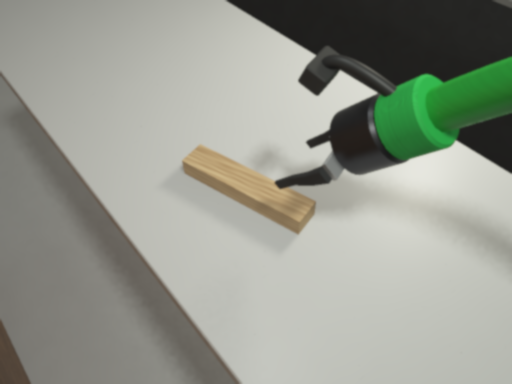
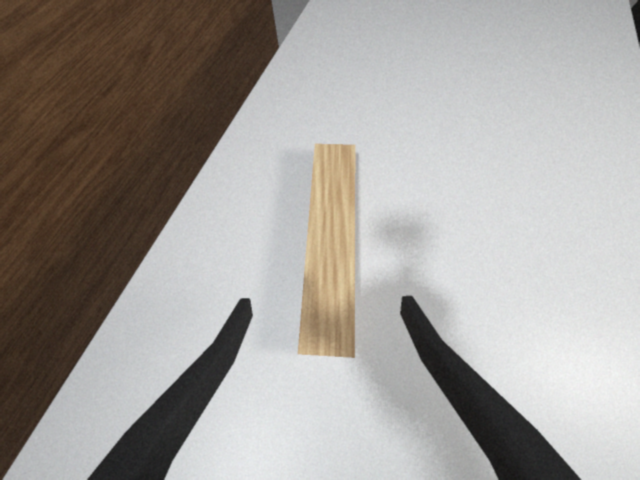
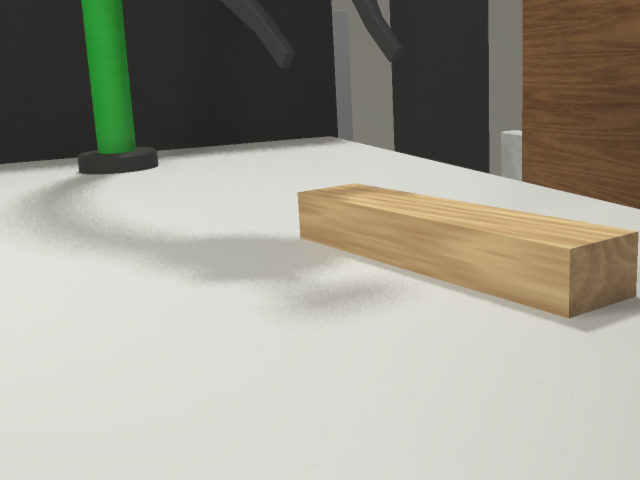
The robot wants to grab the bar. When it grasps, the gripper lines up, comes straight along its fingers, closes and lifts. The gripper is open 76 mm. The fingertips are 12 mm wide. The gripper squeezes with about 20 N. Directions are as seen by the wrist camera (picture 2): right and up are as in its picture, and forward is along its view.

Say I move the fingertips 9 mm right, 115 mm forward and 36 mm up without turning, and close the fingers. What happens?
It's held firmly, and lifts cleanly.

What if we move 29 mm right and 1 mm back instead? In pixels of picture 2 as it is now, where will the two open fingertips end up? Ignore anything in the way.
(307, 308) and (458, 306)

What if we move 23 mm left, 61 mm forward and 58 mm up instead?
(243, 208) and (344, 206)

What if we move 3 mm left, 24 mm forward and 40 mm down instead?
(257, 362) and (383, 361)

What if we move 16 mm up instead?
(251, 276) and (400, 273)
